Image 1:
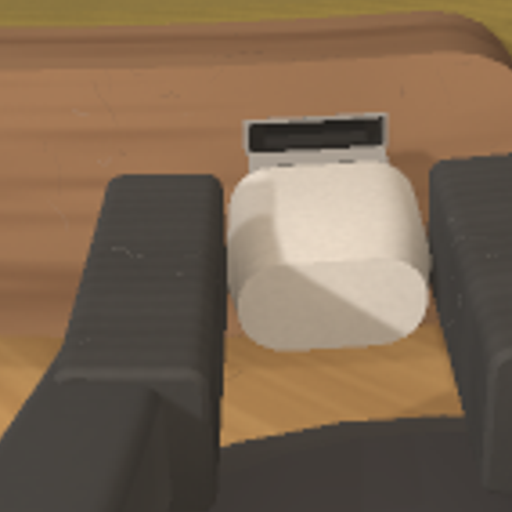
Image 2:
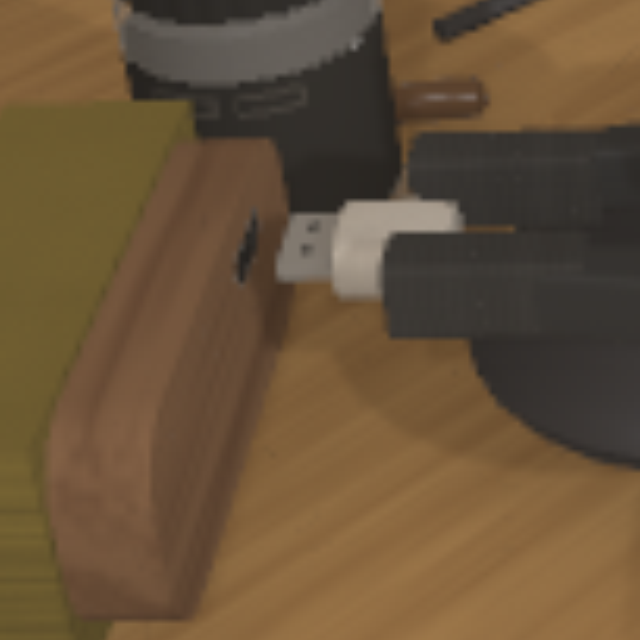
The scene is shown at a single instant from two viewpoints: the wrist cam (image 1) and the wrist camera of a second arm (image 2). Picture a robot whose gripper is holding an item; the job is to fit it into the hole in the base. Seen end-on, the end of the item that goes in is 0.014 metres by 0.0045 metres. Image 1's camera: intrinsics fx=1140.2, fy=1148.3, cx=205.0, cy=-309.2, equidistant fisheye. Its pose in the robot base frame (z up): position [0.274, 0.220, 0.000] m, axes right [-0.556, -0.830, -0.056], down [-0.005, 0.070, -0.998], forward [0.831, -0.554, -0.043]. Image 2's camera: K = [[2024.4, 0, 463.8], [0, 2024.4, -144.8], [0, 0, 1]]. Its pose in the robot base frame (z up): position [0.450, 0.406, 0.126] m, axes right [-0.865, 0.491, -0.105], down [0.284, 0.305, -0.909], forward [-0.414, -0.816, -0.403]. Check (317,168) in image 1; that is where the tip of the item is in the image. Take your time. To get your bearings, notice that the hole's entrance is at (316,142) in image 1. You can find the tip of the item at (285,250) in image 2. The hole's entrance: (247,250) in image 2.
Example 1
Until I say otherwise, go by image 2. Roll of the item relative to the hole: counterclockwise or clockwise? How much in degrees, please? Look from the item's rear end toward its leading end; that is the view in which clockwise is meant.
0°
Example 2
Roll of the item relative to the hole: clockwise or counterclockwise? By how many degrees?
0°
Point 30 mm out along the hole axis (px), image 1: (332,286)
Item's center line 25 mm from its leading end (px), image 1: (331,294)
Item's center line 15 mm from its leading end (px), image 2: (379,248)
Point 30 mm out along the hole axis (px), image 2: (435,246)
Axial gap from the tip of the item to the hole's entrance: 6.2 mm
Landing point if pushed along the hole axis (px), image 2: (247,251)
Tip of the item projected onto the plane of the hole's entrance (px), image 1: (314,143)
